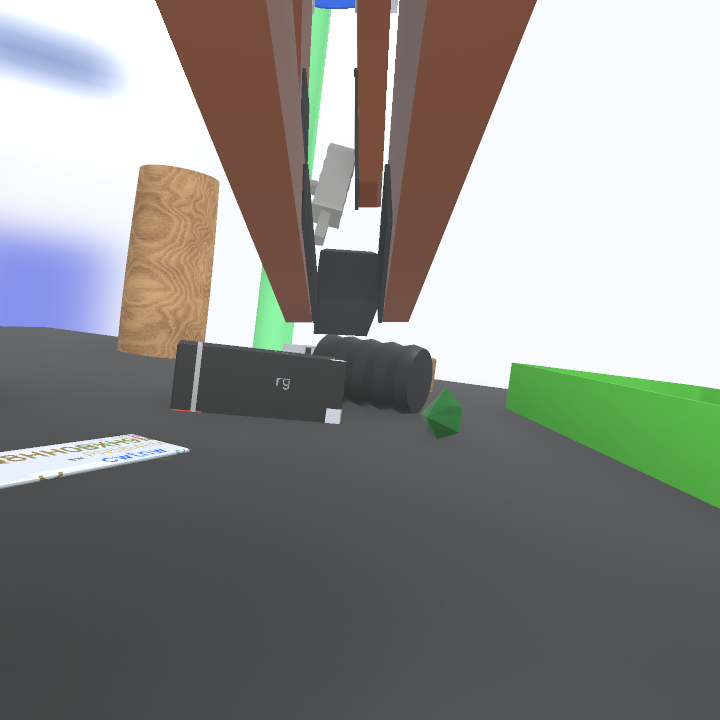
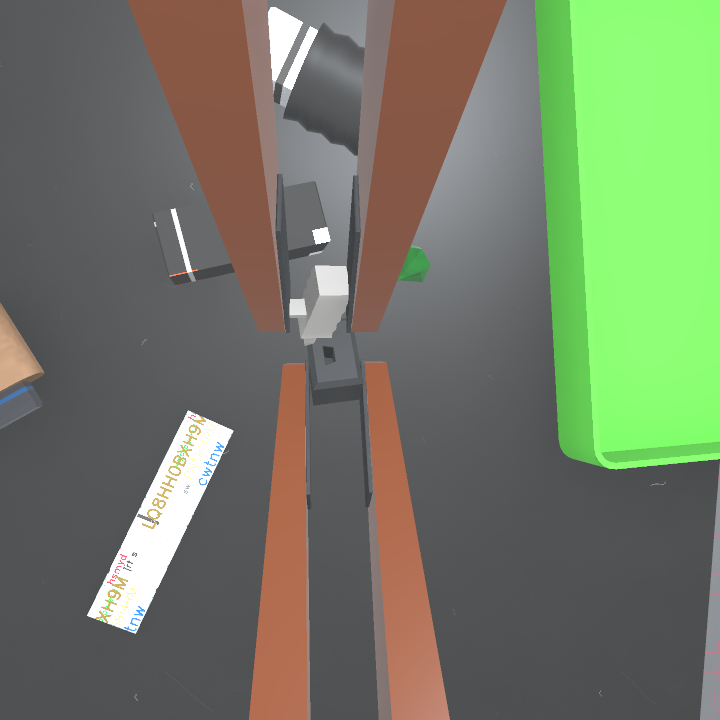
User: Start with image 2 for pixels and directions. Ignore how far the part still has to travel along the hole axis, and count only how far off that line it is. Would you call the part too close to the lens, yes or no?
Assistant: No
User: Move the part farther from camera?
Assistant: No
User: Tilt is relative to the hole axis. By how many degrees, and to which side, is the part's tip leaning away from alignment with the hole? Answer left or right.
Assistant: 12 degrees, left
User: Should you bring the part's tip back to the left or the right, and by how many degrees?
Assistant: The right, 12°
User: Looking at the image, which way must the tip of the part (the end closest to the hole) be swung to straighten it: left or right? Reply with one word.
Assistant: right
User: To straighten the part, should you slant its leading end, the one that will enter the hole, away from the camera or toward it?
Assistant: away
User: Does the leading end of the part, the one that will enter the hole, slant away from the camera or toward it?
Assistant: toward
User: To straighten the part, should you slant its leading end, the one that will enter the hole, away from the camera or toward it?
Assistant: away
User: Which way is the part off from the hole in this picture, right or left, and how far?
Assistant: Left, 6.6 mm
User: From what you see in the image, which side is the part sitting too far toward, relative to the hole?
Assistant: The left
